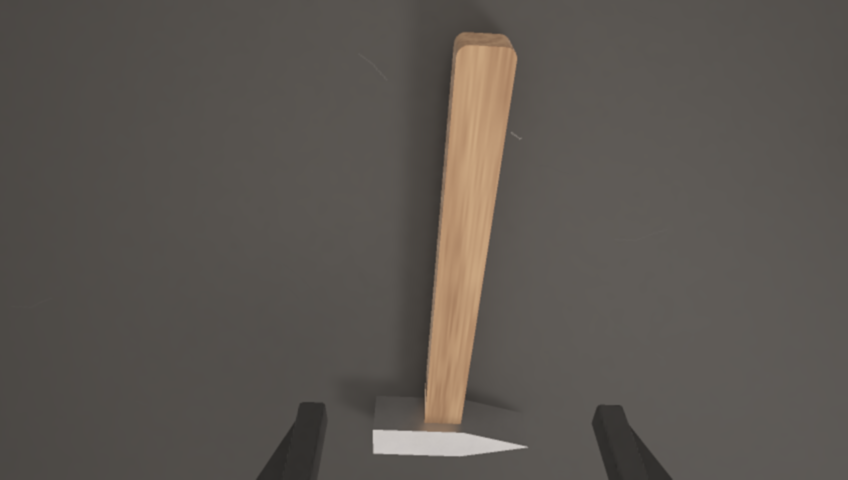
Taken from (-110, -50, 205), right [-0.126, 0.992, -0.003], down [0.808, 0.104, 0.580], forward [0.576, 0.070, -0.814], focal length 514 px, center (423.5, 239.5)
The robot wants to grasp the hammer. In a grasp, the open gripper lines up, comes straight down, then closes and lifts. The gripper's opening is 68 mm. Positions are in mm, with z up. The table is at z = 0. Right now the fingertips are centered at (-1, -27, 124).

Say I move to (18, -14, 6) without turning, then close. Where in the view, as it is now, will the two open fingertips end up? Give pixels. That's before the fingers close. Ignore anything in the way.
(394, 220) and (540, 222)

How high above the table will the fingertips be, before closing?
6 mm

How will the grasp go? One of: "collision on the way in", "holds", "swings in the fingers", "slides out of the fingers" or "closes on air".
swings in the fingers
